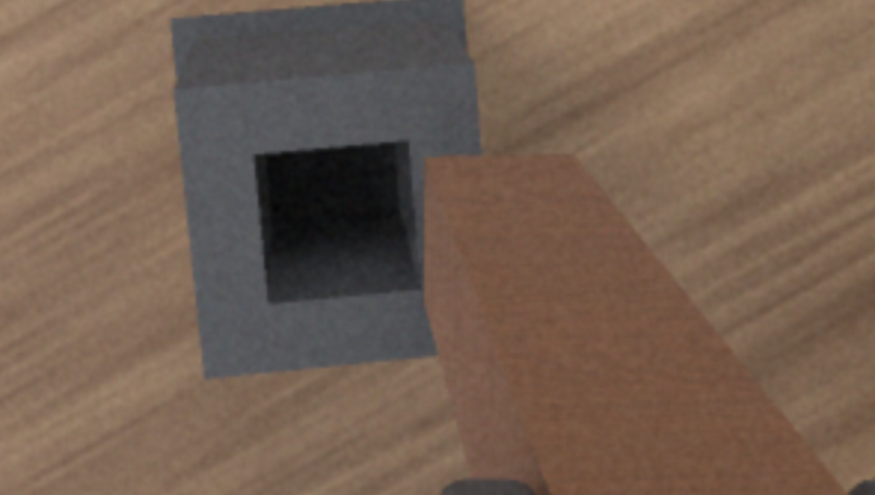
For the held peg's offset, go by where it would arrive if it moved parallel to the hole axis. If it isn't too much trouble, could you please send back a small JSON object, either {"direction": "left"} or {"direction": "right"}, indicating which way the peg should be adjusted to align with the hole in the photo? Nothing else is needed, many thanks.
{"direction": "left"}
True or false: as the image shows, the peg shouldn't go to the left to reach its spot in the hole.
False
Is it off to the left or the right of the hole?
right
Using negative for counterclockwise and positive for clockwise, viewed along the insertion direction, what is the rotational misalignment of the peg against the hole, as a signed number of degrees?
+4°
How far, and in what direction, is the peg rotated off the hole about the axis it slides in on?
4 degrees clockwise
